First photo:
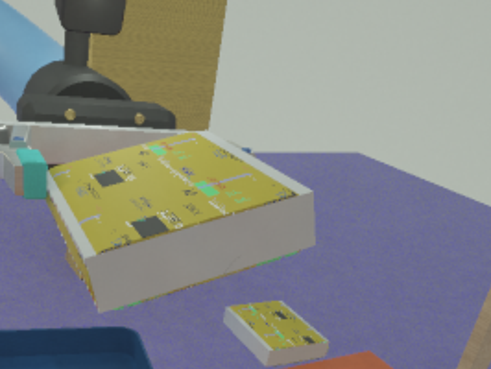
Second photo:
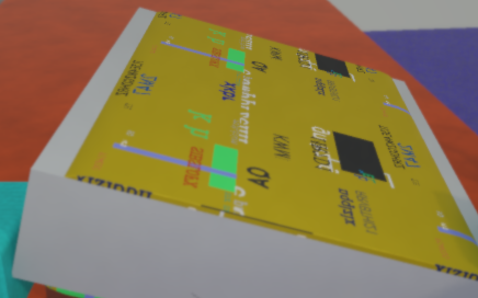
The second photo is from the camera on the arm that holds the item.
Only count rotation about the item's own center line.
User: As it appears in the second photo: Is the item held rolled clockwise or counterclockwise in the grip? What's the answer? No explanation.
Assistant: Clockwise
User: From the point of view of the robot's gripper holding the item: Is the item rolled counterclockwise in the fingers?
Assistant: No
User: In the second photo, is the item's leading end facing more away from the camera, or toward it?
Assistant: Away
